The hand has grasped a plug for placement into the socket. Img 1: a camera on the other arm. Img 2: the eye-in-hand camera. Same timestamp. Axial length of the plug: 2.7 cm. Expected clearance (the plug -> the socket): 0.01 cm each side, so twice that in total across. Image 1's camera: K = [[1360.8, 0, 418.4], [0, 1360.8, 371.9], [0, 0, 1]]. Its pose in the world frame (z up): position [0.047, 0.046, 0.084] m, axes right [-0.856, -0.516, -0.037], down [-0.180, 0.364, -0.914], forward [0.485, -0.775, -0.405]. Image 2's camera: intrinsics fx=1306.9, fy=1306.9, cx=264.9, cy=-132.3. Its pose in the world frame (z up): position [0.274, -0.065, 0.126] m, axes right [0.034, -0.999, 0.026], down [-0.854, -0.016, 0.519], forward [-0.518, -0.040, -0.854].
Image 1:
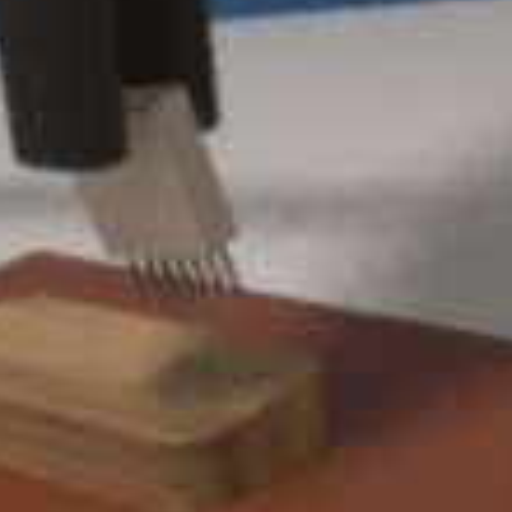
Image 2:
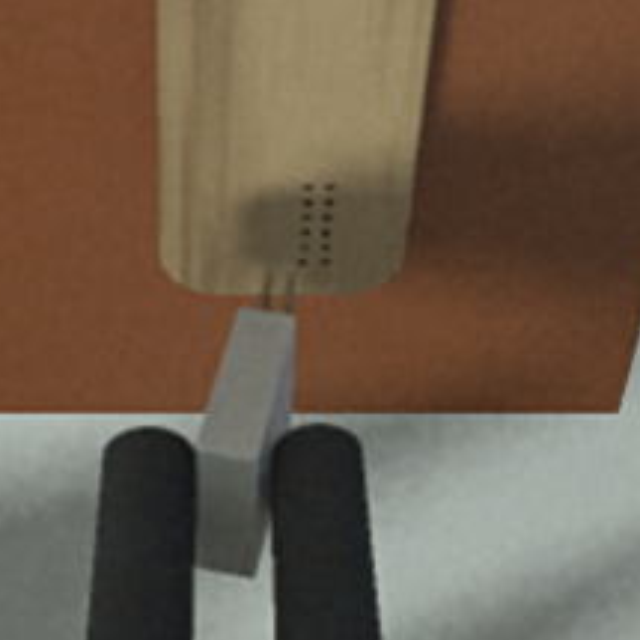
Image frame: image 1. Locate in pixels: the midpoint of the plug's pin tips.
(195, 301)

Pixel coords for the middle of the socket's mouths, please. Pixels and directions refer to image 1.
(212, 369)

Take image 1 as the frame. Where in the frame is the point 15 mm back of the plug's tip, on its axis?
(150, 193)

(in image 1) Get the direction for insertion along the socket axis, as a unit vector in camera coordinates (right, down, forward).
[0.04, 0.91, 0.40]

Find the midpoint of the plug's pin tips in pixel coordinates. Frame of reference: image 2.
(279, 319)

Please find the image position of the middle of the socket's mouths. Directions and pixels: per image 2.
(316, 226)

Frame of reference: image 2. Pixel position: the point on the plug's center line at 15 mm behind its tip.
(251, 420)

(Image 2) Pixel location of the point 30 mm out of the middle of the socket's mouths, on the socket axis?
(334, 449)

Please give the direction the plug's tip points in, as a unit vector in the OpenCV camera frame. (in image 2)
[0.20, -0.39, 0.90]

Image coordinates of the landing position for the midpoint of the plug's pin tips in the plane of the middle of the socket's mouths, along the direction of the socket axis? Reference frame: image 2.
(276, 241)

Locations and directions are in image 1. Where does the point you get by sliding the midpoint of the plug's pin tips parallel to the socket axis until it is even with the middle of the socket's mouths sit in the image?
(205, 387)

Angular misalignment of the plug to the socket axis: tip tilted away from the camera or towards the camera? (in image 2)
Away

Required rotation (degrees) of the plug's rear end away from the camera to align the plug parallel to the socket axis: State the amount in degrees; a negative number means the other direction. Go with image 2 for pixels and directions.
9

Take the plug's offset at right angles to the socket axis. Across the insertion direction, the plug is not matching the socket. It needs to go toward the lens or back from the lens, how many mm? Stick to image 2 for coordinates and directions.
Toward the lens, 2.2 mm.

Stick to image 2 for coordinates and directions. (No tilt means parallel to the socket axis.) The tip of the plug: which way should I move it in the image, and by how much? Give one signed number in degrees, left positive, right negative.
13°

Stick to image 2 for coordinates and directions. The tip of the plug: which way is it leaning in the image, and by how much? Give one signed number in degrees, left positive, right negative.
-13°

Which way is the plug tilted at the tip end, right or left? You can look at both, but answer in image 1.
Right

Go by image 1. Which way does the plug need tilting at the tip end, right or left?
Left
